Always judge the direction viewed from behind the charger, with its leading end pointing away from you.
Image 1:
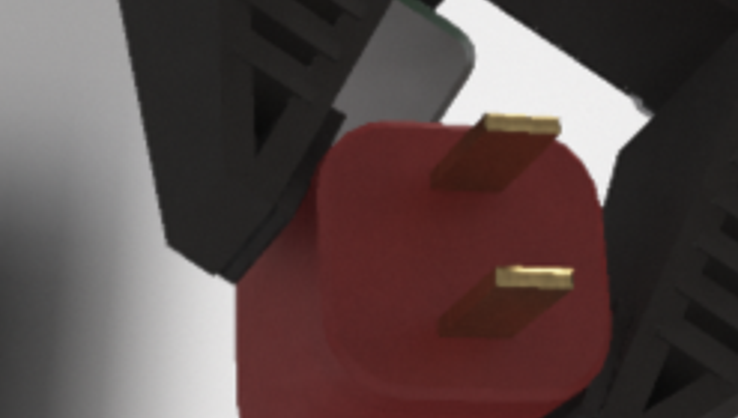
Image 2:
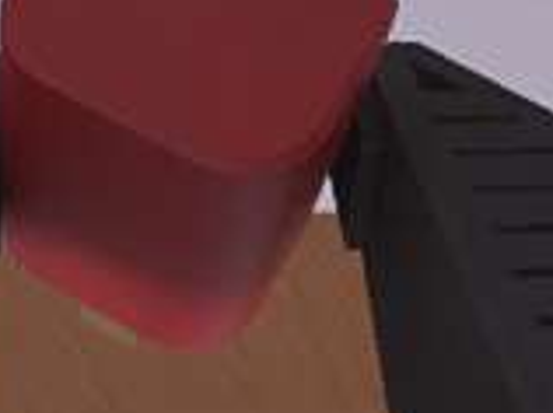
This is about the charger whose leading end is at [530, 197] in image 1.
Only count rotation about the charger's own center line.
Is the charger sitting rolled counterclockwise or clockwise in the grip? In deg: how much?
31° clockwise
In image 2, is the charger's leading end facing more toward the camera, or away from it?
away
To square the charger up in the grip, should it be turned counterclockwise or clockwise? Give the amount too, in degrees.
31° counterclockwise
